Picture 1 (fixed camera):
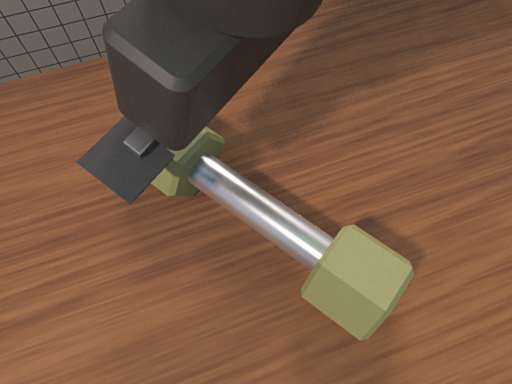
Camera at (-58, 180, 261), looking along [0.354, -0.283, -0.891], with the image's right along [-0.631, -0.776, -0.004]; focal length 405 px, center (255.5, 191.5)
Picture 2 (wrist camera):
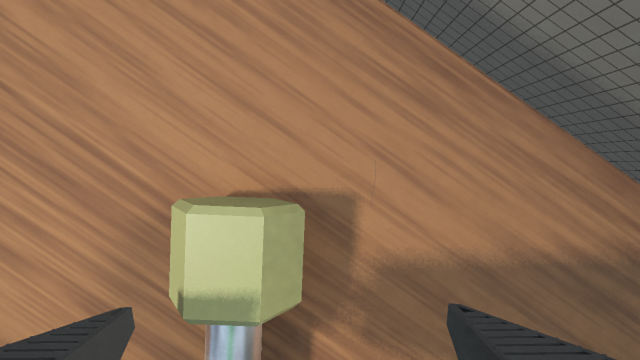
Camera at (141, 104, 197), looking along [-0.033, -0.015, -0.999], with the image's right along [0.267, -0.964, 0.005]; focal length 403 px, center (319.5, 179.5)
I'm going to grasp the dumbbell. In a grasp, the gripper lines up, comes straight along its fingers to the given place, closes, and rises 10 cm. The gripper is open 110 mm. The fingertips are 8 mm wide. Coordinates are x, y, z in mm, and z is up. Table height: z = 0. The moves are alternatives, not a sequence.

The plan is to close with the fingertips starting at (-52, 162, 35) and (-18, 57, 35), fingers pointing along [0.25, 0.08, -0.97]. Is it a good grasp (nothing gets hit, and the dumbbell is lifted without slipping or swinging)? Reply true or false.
false

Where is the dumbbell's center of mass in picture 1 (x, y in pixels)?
(259, 210)

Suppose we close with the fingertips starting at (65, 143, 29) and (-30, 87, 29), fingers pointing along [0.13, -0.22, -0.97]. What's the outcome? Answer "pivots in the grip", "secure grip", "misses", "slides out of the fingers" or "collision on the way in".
collision on the way in
